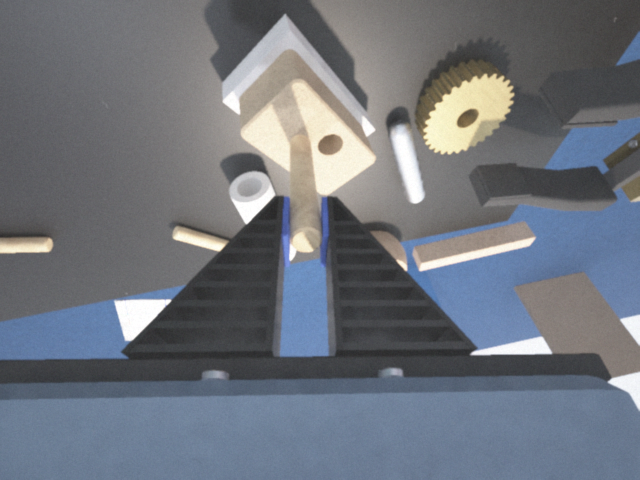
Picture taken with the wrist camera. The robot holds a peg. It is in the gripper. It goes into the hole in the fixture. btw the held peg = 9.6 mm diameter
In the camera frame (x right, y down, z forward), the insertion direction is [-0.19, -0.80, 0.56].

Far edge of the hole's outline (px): [332, 154]
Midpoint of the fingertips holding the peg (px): [305, 213]
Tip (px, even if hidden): [300, 144]
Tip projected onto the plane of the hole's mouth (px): [299, 142]
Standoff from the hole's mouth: 1.2 mm
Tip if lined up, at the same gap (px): [331, 146]
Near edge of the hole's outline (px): [328, 134]

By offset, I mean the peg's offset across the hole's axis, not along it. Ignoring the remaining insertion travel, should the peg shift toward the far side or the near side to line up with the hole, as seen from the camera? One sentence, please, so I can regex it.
It should shift toward the far side.

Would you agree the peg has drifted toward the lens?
Yes
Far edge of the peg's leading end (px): [302, 152]
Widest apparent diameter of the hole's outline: 26 px
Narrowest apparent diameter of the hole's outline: 21 px

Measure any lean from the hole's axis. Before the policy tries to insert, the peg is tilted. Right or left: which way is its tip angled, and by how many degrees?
Right, 3 degrees

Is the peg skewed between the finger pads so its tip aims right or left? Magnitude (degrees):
Left, 3°
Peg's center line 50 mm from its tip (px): [304, 210]
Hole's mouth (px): [330, 145]

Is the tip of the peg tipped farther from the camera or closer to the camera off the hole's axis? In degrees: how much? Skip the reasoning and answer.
Farther, 15°

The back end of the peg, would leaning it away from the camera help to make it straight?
Yes
